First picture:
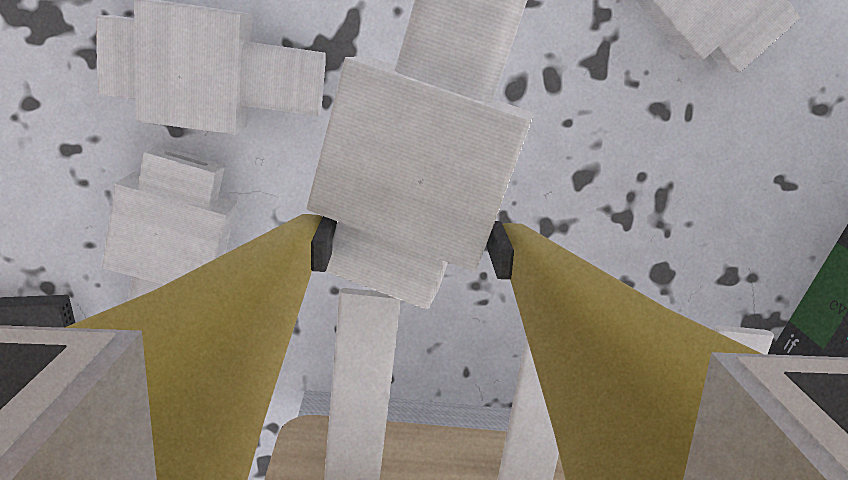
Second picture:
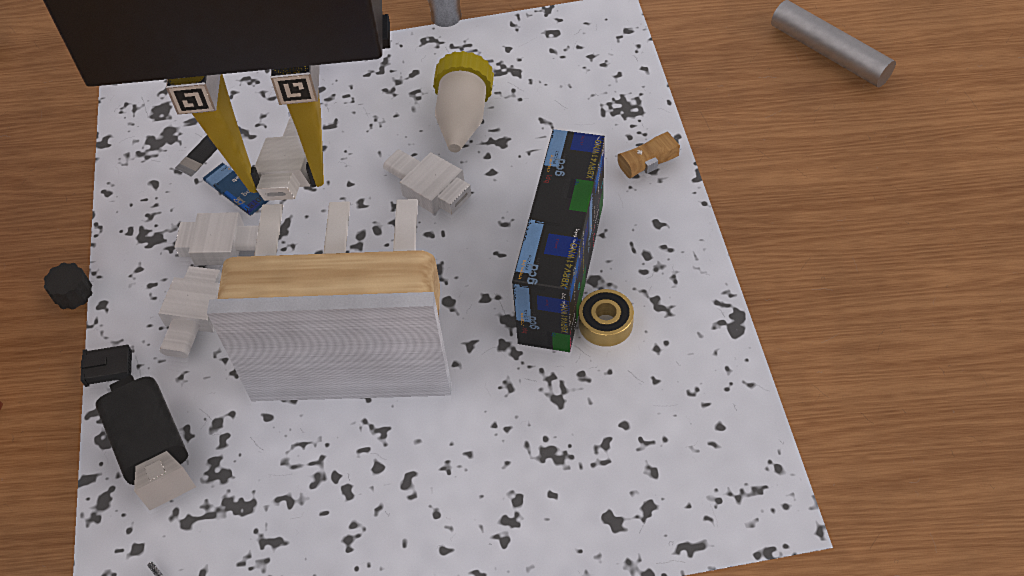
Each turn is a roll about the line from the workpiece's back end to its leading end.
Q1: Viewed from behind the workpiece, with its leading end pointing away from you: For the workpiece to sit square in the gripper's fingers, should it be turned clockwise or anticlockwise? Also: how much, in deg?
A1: Anticlockwise, 13.4°
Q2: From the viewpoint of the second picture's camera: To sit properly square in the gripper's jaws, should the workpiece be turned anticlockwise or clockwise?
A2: Clockwise
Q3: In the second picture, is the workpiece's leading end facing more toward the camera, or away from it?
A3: Toward
